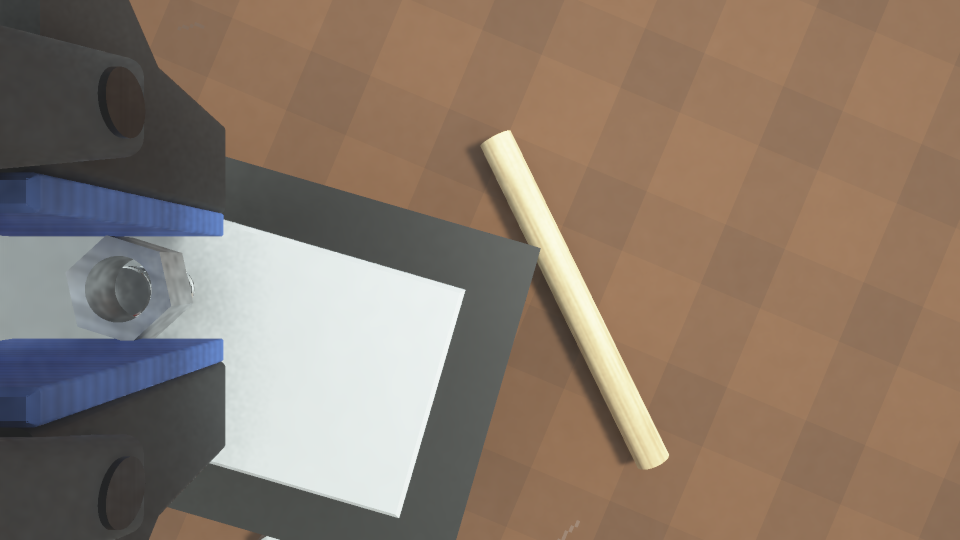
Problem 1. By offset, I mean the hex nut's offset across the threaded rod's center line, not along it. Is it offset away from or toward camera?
Toward
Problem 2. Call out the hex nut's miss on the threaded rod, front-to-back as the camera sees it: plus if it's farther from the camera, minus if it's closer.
-3.1 mm
